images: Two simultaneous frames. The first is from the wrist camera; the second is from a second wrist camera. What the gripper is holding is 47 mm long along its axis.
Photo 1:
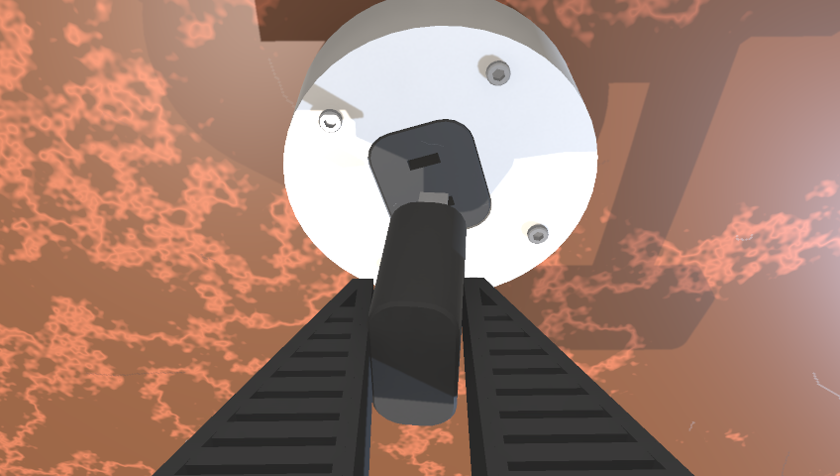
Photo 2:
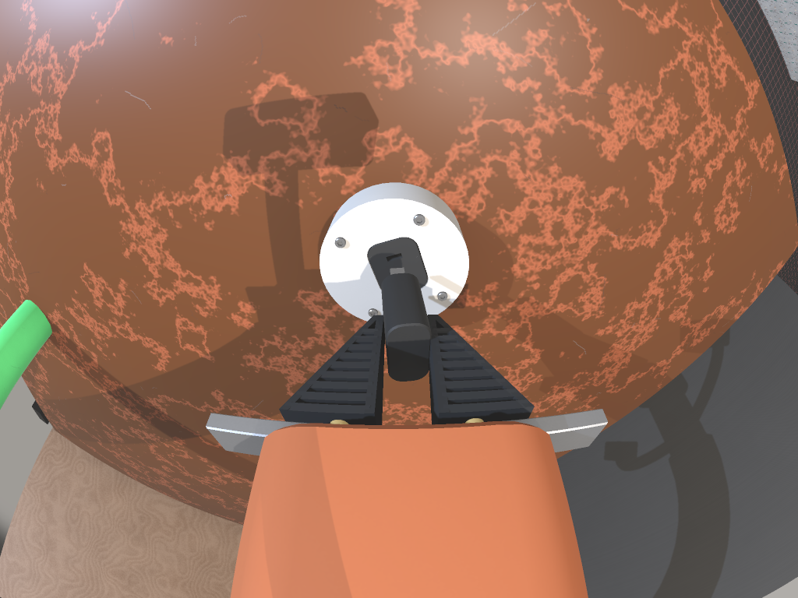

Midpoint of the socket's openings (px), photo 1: (431, 183)
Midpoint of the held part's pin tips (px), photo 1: (434, 218)
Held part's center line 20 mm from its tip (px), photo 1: (426, 272)
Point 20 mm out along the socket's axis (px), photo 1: (433, 232)
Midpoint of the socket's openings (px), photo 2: (398, 267)
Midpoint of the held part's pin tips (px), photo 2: (397, 280)
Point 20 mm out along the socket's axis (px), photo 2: (397, 291)
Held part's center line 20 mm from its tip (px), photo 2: (401, 307)
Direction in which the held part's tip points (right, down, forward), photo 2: [-0.11, -0.61, 0.79]
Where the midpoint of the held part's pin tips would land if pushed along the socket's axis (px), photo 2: (397, 265)
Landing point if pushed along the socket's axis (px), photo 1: (432, 187)
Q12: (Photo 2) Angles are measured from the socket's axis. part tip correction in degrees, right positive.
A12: 6
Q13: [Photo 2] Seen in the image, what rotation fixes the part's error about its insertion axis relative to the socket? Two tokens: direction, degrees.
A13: anticlockwise 16
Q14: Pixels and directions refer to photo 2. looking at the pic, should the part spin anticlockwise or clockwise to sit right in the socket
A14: anticlockwise
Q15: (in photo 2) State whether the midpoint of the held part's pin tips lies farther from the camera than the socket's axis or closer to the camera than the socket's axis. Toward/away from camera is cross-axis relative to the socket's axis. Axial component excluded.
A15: Closer
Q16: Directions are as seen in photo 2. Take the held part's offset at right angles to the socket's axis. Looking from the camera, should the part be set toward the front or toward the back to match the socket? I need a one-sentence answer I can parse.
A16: It should be set toward the back.
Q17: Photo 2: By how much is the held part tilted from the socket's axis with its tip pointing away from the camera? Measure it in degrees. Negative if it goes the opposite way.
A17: -1
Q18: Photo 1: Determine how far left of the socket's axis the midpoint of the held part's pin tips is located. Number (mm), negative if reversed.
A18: -0.3
